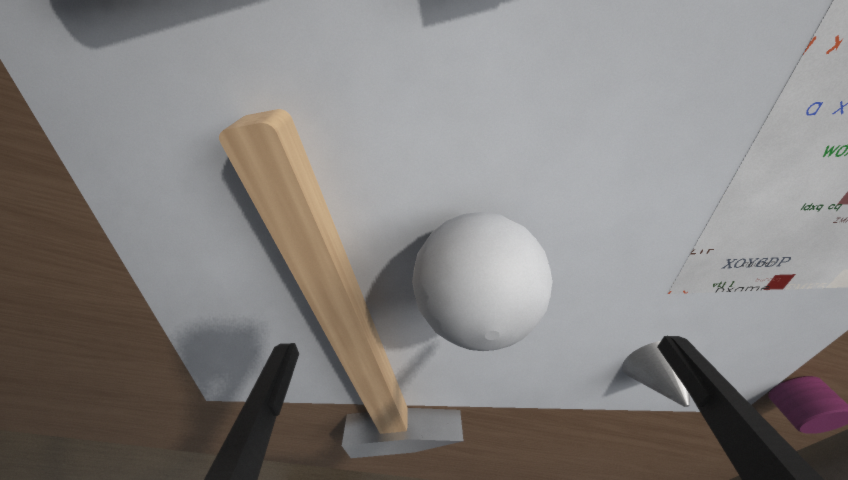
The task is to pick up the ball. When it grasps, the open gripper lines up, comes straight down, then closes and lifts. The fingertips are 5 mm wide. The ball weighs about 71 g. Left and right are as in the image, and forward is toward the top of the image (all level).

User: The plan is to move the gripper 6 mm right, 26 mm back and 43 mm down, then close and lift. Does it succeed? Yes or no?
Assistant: Yes

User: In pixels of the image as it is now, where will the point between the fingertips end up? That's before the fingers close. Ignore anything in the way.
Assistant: (472, 299)

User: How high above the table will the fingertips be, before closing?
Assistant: 38 mm
